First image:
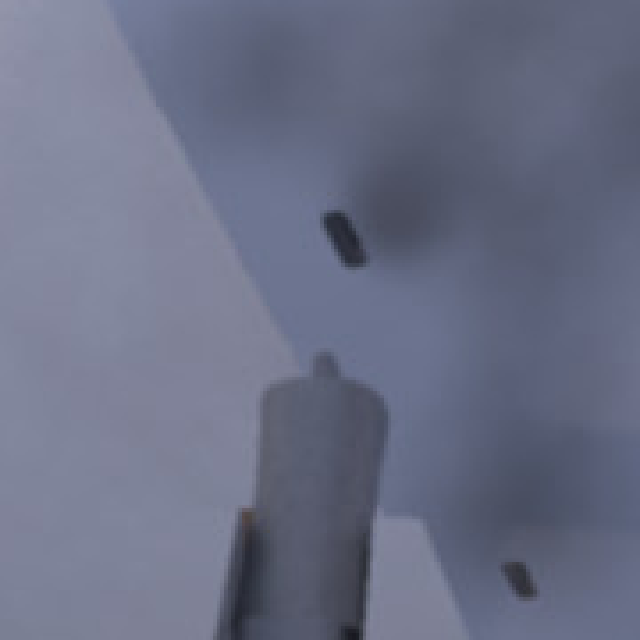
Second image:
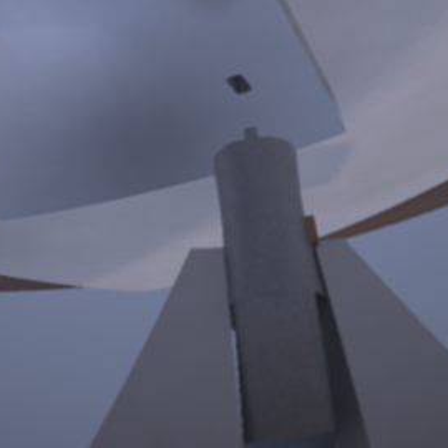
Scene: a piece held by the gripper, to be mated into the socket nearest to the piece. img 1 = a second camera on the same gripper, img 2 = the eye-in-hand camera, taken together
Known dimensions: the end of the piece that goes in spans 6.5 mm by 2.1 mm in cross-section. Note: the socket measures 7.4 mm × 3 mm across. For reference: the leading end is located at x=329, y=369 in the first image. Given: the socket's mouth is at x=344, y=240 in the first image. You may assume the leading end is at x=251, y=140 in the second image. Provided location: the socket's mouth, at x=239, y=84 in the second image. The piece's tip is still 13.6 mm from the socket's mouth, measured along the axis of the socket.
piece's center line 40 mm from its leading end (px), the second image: x=284, y=390
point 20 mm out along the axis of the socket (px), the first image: x=300, y=356
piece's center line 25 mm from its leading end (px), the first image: x=305, y=598
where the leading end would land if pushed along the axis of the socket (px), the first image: x=356, y=291
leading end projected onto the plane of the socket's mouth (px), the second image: x=235, y=66
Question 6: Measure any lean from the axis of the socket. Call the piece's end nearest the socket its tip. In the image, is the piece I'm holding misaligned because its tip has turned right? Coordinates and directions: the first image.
No
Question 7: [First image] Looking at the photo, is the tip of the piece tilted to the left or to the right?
To the left.
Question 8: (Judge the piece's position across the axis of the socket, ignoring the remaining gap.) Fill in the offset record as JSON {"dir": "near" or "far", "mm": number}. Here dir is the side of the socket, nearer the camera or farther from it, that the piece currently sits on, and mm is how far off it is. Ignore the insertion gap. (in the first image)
{"dir": "far", "mm": 5.9}
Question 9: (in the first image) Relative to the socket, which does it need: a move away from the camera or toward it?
toward
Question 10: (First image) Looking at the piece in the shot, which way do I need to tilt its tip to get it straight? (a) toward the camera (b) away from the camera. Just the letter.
b
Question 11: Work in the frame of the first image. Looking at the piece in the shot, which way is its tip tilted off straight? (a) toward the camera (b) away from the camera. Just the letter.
a
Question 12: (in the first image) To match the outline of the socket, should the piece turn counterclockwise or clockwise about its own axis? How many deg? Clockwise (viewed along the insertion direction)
counterclockwise, 16 deg
